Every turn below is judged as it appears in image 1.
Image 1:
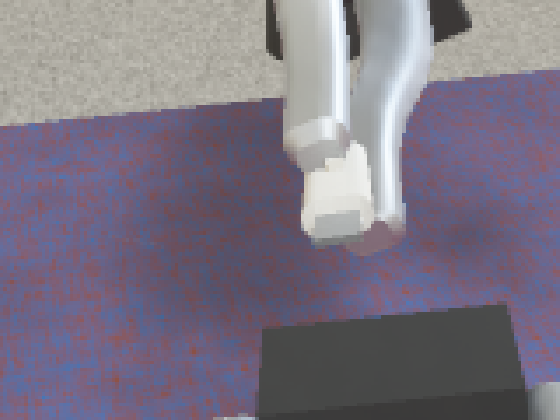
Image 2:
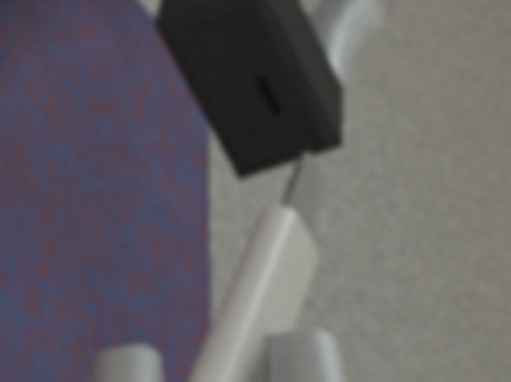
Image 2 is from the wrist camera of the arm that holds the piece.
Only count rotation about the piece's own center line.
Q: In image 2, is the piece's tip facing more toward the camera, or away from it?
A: away
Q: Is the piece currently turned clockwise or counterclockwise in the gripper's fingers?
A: clockwise
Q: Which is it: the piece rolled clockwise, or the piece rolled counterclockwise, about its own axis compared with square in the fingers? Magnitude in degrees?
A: clockwise, 21.2°
